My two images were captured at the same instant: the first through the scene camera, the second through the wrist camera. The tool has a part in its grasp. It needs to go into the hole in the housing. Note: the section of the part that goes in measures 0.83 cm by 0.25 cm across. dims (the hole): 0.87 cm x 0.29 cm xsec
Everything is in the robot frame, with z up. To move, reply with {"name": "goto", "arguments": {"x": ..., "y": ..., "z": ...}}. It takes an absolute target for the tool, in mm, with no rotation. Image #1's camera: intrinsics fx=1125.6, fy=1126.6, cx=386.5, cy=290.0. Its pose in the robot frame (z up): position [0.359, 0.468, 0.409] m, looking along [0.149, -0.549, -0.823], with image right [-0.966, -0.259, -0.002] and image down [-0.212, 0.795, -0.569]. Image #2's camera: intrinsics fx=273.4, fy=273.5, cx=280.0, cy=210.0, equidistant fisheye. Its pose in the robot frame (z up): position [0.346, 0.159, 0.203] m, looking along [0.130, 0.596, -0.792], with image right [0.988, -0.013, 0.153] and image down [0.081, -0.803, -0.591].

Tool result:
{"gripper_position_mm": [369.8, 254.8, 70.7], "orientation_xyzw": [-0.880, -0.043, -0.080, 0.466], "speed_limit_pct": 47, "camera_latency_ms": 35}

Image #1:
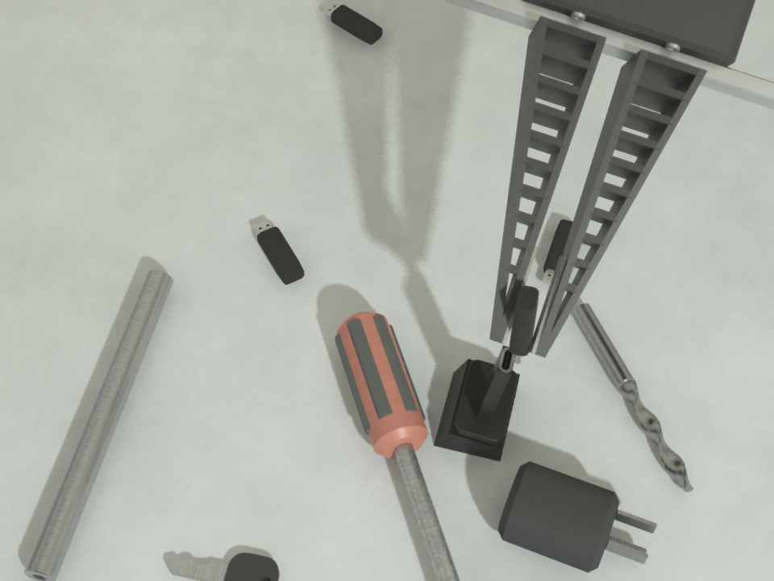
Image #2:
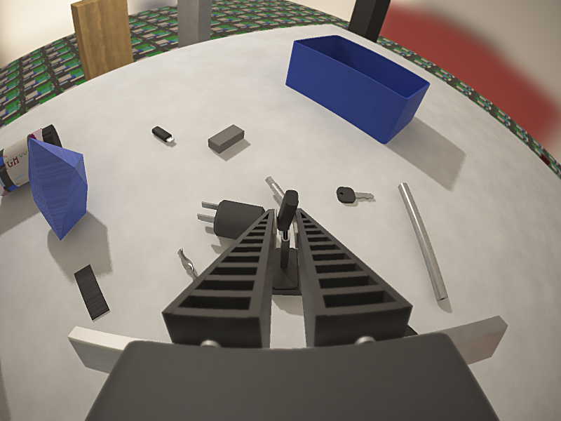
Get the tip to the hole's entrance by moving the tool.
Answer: {"name": "goto", "arguments": {"x": 373.7, "y": 254.8, "z": 65.8}}

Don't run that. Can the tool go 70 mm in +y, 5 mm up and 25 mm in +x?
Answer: {"name": "goto", "arguments": {"x": 394.8, "y": 324.8, "z": 75.7}}
